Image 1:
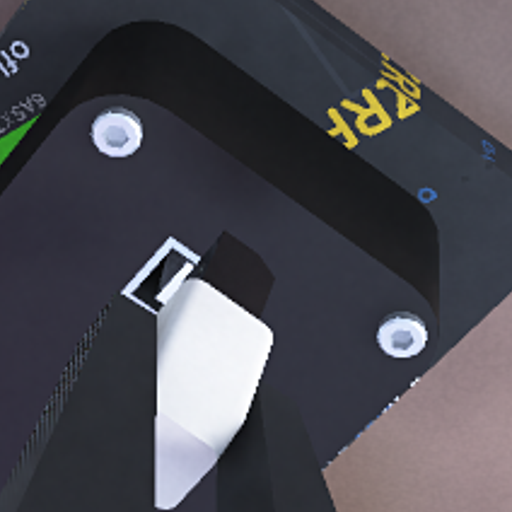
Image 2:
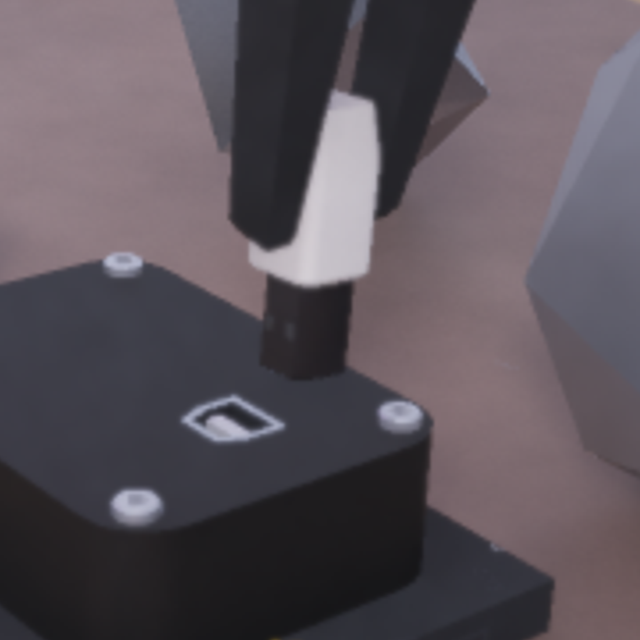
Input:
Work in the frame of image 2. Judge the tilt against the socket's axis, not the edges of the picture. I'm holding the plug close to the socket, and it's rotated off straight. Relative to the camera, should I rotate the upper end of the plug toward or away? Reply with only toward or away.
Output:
toward
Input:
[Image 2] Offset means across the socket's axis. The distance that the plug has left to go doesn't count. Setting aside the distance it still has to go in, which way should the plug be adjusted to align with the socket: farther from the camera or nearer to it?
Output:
Farther
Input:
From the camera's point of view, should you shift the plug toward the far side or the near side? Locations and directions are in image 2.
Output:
The far side
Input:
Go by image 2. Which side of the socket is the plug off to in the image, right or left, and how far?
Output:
Right, 8.0 mm
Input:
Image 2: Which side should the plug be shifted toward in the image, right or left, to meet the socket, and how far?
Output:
Left, 8.0 mm
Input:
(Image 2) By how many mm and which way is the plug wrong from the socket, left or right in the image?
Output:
8.0 mm right
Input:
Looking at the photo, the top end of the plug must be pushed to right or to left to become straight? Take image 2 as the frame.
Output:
left
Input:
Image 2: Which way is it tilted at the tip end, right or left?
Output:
left
